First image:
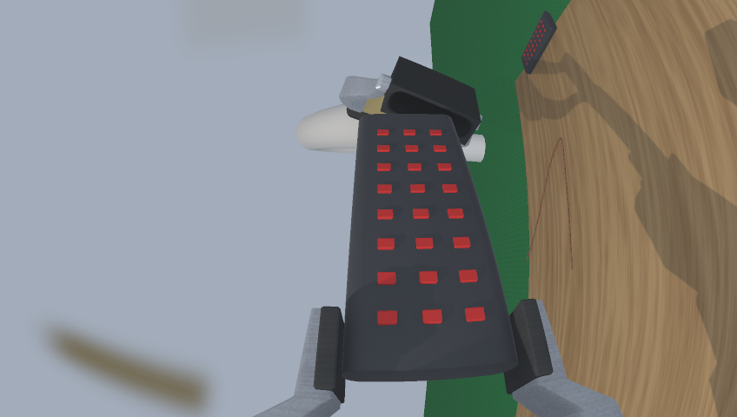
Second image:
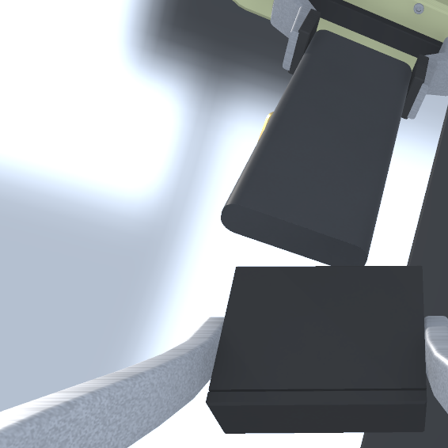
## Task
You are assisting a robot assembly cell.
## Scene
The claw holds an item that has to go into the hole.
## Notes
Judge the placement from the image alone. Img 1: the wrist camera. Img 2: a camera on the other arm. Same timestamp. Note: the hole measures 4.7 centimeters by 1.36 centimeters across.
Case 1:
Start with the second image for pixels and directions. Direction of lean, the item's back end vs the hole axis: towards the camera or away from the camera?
away
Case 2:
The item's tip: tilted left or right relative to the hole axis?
left
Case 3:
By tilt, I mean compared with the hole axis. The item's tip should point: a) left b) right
b
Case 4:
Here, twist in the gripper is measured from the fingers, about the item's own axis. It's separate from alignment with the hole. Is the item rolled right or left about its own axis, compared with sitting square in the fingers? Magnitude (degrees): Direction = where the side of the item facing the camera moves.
0°
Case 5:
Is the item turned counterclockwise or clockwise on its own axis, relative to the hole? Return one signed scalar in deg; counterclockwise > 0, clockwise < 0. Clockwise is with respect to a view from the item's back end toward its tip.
20
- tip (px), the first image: [406, 125]
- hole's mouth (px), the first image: [430, 116]
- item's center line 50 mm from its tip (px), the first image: [415, 196]
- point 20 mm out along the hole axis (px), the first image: [429, 137]
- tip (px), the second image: [295, 239]
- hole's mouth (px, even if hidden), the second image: [332, 284]
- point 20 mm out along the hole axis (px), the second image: [337, 231]
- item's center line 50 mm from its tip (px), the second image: [330, 143]
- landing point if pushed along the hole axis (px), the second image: [288, 283]
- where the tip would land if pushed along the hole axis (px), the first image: [408, 108]
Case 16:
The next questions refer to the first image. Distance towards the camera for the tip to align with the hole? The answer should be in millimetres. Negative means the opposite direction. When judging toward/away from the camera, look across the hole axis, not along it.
-3.4
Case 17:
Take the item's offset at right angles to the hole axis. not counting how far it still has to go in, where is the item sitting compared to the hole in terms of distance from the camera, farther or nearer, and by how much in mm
nearer, 3.4 mm
